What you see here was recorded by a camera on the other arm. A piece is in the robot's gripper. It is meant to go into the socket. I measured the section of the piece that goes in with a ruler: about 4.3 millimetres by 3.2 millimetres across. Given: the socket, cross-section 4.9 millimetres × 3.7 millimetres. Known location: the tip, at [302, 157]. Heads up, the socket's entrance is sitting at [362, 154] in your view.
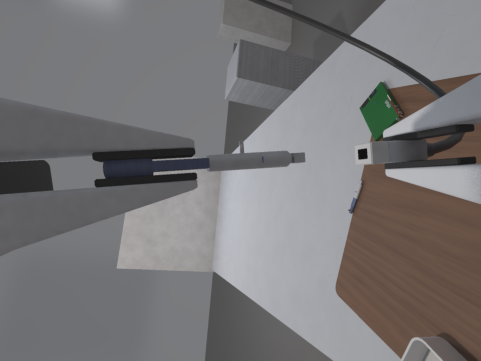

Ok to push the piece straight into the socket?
Yes. It's lined up and straight, so guide it straight in.
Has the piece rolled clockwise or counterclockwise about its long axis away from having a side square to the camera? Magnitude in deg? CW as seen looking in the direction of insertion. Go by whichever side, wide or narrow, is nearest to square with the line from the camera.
Hard to tell from this view: somewhere between 14° clockwise and 14° counterclockwise. I'd look again from closer, or from another side.
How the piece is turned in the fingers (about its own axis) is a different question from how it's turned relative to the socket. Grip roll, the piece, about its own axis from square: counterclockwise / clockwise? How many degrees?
Hard to tell from this view: probably between 14° clockwise and 14° counterclockwise. I'd look again from closer, or from another side.
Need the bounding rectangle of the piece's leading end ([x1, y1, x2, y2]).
[298, 152, 305, 163]
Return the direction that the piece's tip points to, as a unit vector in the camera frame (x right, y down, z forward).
[0.96, -0.08, 0.26]
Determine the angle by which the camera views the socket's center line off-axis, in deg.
51°
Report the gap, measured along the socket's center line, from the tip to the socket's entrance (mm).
23.4 mm
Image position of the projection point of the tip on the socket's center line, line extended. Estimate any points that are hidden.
[302, 157]
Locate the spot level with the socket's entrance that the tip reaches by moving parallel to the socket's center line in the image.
[362, 154]
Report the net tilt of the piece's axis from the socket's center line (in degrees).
0°
